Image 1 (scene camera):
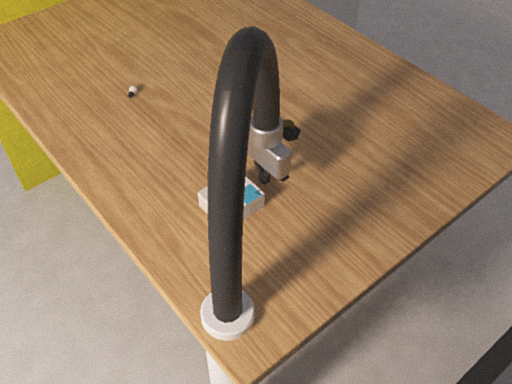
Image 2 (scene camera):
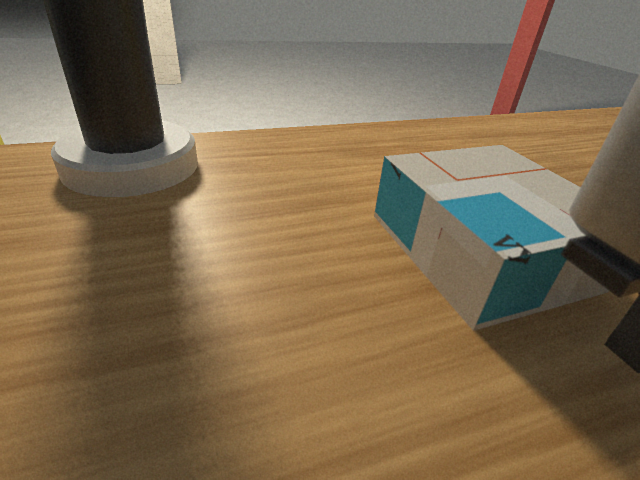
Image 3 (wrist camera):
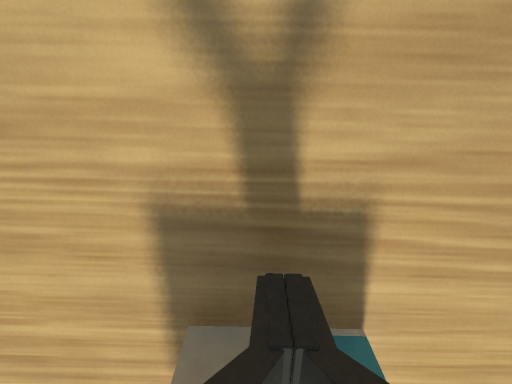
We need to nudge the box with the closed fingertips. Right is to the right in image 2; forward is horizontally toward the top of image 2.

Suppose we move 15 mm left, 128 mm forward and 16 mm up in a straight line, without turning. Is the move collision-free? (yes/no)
no
